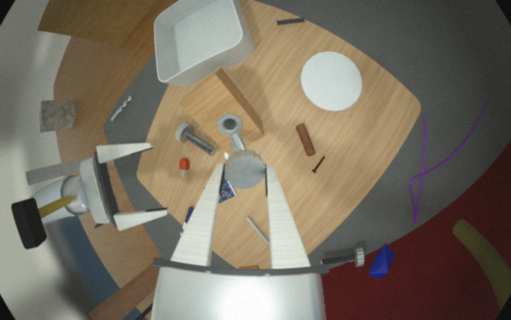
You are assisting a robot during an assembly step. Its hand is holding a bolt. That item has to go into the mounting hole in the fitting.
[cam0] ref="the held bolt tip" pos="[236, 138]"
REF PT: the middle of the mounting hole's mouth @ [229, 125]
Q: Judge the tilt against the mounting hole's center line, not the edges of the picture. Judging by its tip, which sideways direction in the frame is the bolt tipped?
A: Left
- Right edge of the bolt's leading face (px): [241, 139]
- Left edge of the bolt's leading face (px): [230, 138]
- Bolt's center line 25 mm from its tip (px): [238, 147]

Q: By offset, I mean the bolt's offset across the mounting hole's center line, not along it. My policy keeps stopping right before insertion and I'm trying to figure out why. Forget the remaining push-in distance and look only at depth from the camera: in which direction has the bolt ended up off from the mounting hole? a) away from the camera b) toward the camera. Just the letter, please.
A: a

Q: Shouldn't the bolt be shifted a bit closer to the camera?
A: Yes
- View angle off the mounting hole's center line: 29°
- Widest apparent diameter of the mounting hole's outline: 13 px
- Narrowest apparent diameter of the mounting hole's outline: 11 px
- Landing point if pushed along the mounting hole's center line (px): [236, 133]

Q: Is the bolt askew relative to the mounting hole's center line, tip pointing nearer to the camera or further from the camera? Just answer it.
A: Further

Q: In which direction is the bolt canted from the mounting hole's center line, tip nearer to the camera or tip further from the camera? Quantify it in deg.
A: 10° further
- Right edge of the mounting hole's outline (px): [236, 126]
